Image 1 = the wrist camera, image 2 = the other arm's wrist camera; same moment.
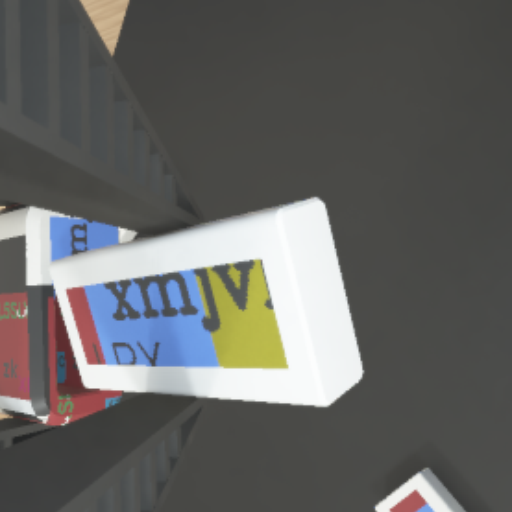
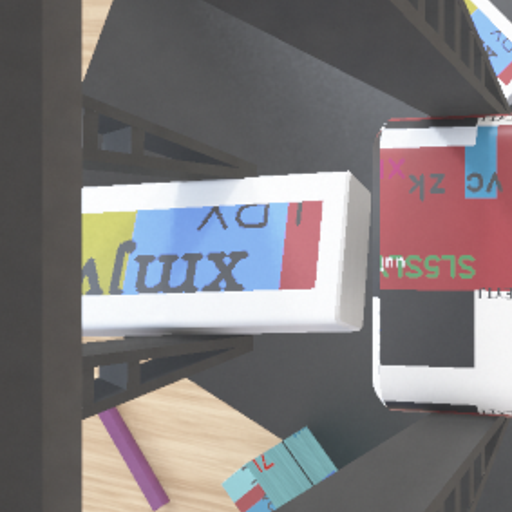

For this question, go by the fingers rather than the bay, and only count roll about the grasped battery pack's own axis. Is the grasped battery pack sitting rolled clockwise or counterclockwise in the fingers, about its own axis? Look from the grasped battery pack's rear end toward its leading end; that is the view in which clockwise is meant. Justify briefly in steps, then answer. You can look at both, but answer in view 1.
Across its leading end, its midline runs from [70, 258] to [105, 377]
Square in the fingers, that would run from [84, 256] to [91, 381]
So it's rolled about 16° counterclockwise
Final answer: Counterclockwise

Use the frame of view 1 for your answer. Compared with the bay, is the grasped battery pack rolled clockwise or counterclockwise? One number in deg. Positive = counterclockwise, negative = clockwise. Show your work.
Across its leading end, its midline runs from [70, 258] to [105, 377]
Matched to the bay, that would run from [84, 256] to [91, 381]
So it's rolled about 16° counterclockwise
Final answer: 16

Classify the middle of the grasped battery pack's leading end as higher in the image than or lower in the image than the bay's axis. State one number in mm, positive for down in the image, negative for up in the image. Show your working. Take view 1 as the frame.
Leading end at [87, 318], bay at [81, 329]
Gap along the axis ≈ 7.0 mm
Pushed straight in, it lands at [71, 319]
Its miss has a component of 10.2 px up in the image
Scale that way ≈ 3.89 px/mm
Offset = 10.2 / 3.89 = 2.6 mm
Final answer: -2.6

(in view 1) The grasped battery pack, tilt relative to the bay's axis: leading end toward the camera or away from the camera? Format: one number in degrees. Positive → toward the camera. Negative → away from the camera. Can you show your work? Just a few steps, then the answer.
If it were straight, the grasped battery pack would be seen about 36° from end-on
It's seen about 34° from end-on
Its rear end leans 36 - 34 = 2° toward the camera, so its leading end points away from the camera
Final answer: -2

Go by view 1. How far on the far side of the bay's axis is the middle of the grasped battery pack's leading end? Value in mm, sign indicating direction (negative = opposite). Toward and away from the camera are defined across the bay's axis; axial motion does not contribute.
-3.1

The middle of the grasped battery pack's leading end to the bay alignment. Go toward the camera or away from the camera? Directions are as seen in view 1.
Away

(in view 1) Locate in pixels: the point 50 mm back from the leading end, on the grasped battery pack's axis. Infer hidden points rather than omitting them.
[241, 306]

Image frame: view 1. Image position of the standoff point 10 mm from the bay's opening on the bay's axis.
[105, 329]

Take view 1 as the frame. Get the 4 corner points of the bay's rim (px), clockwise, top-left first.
[55, 264], [102, 266], [106, 389], [58, 397]

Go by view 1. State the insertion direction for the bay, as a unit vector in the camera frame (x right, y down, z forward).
[-0.71, 0.04, 0.71]

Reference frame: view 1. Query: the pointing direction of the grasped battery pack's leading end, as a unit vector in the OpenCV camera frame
[-0.68, 0.08, 0.73]

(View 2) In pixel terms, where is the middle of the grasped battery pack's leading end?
[356, 251]

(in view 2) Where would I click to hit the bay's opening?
[393, 238]

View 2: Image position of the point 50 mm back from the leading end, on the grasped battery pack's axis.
[142, 260]

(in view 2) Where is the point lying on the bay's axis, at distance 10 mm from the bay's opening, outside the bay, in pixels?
[349, 238]

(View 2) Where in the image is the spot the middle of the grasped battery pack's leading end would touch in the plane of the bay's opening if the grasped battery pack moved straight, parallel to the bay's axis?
[388, 251]
